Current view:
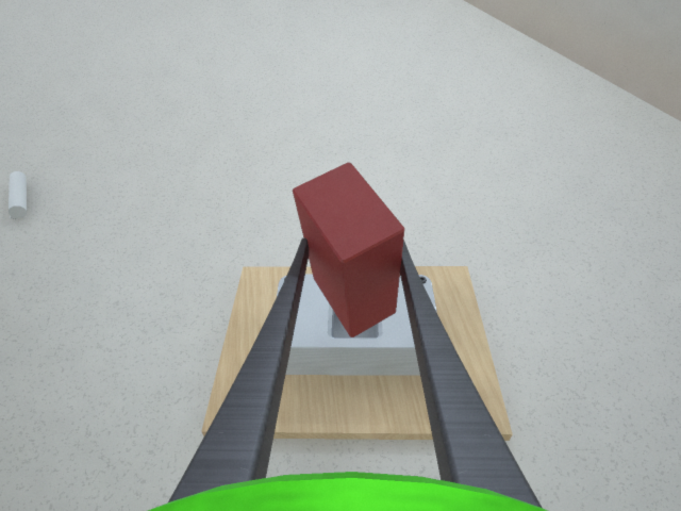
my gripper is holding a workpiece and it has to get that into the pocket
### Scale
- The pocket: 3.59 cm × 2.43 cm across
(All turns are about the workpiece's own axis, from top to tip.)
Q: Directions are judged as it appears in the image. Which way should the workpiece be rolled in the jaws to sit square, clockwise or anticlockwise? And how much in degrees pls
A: 30.8 degrees clockwise
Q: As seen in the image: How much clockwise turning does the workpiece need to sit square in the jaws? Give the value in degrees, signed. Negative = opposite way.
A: 30.8
